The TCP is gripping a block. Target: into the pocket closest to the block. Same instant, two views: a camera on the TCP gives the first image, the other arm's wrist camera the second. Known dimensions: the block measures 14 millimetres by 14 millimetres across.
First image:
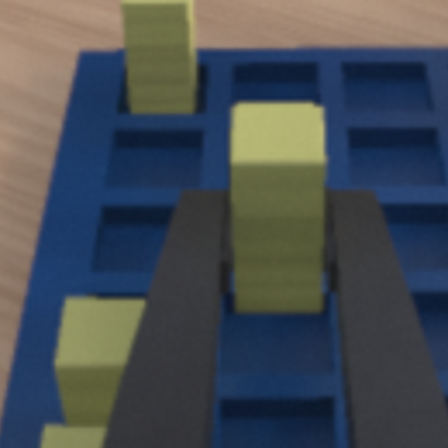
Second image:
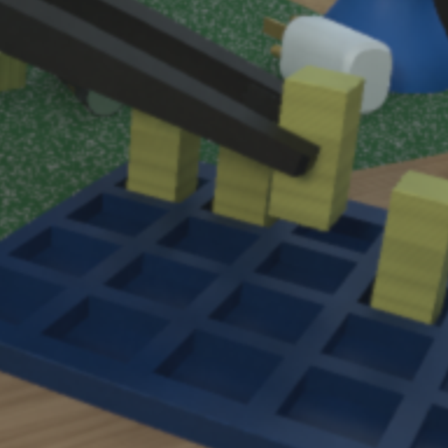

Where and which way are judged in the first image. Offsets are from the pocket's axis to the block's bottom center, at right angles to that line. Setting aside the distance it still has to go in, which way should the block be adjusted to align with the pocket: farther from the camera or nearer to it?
Farther
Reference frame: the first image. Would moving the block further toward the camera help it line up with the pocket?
No
